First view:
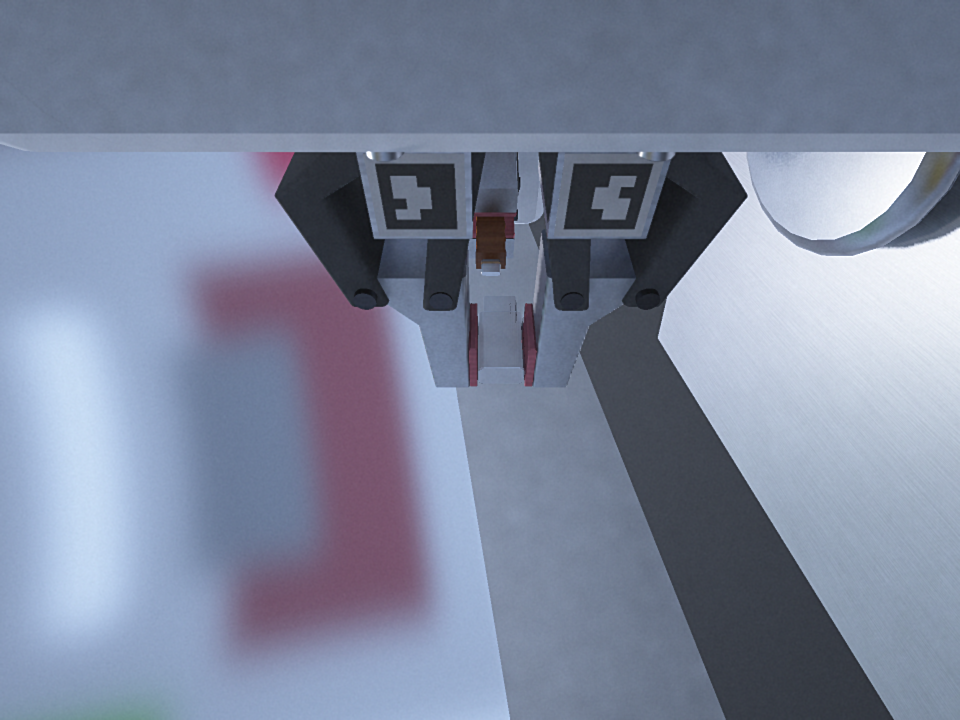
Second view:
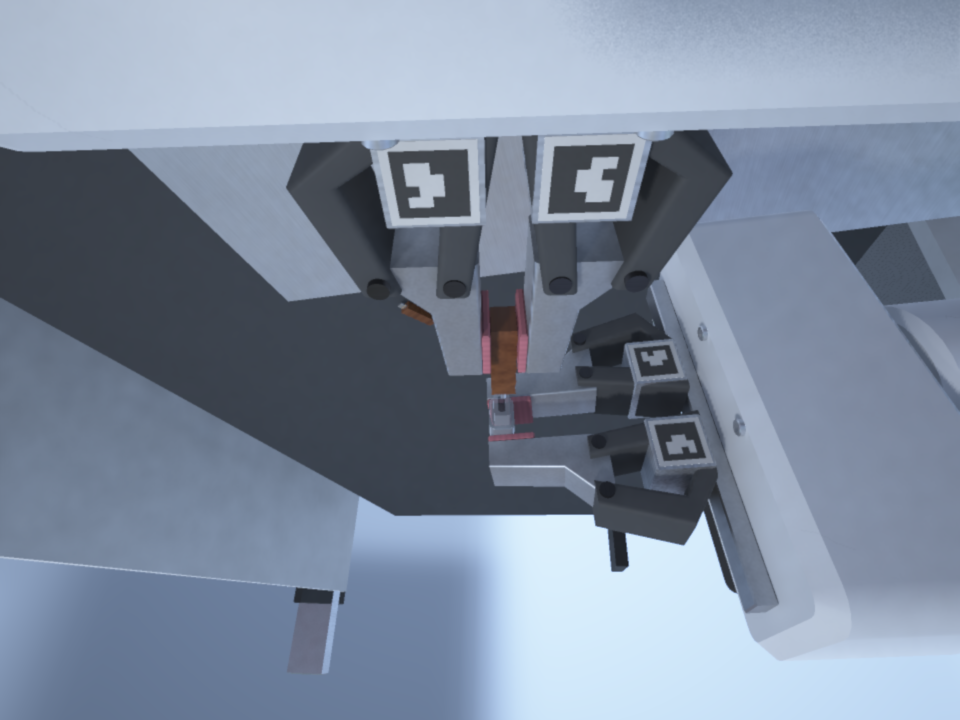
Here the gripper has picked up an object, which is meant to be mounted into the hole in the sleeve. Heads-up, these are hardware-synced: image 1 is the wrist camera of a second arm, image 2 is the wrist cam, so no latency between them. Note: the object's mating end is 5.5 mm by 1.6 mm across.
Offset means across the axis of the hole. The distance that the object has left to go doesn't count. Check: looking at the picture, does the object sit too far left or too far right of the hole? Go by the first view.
Too far left
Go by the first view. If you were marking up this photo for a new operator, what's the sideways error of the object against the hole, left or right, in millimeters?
Left, 2 mm
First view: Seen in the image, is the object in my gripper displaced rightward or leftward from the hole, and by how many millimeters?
Leftward, 2 mm
